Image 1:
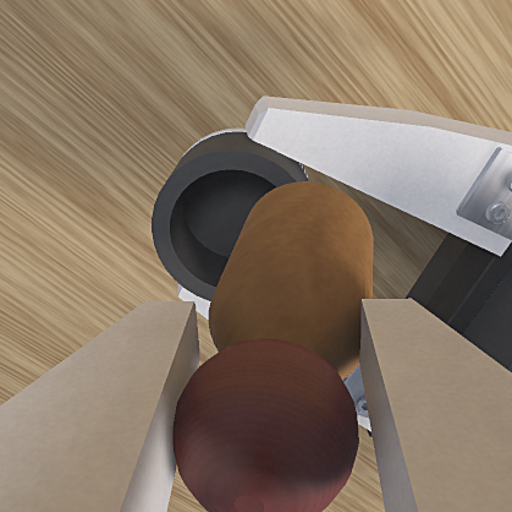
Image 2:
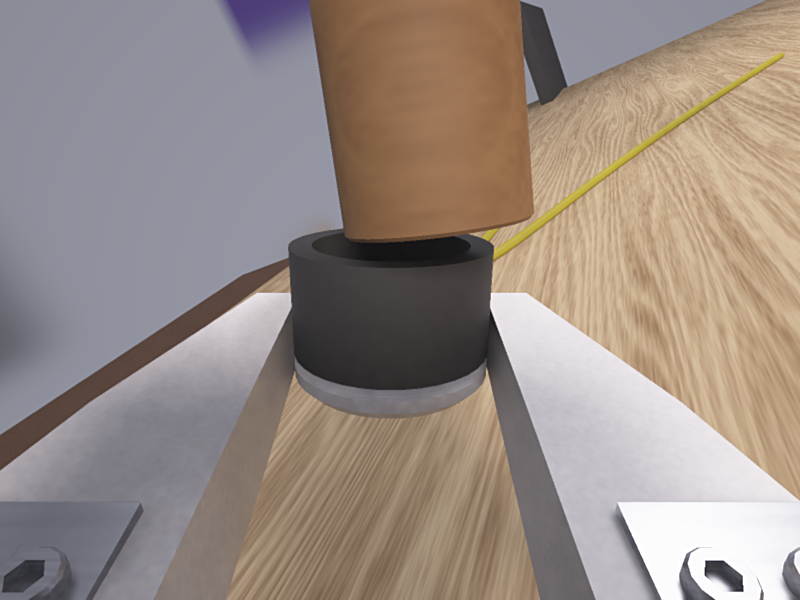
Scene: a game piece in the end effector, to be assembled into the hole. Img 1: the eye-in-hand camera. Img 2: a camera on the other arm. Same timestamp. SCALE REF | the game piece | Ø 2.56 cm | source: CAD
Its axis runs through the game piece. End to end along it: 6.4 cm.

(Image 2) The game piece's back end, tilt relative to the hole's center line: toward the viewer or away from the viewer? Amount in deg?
4 degrees away
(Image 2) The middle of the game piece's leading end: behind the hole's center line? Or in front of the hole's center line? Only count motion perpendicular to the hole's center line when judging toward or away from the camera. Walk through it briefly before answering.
Image 2: leading end at [438, 226], hole at [391, 243]
Image 1: leading end at [307, 242], hole at [233, 232]
Let g be the gap along the axis, d the offset away from image 2's camera, and s the offset to the right in image 2
s ≈ 6.9 mm
In image 2 it looks 2.3 mm out along the axis: 0.98 g + 0.2 d - 0.01 s = 2.3
In image 1 it looks 14.6 mm across the axis (right is positive): -0.97 d + 0.24 s = 14.6
Solving: g = 5.1 mm, d = -13.3 mm
Answer: In front
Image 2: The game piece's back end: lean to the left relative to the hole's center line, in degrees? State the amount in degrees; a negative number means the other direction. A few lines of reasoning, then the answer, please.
Leading end at [438, 226]
20 mm back along its center line: [420, 70]
If it were straight, that would be at [443, 67]
The difference has a component of 21.9 px to the left
At about 7.9 px/mm, that's 21.9 / 7.9 = 2.8 mm
Its back end leans asin(2.8 / 20) = 8° that way, so its leading end points to the right
Answer: 8
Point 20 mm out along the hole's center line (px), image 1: [224, 272]
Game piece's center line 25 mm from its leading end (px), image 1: [292, 310]
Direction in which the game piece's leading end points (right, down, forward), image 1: [0.13, -0.50, 0.85]
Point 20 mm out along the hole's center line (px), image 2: [392, 115]
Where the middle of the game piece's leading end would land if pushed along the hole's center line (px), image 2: [437, 262]
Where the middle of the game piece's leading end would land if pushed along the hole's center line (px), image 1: [307, 233]
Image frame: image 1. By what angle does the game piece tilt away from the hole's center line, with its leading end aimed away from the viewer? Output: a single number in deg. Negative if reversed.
-6
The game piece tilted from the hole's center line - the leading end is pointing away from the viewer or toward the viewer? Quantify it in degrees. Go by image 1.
6 degrees toward
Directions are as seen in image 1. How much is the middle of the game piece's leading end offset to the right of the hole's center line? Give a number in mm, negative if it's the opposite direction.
15.0
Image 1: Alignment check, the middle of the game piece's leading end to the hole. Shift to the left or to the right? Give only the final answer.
Left
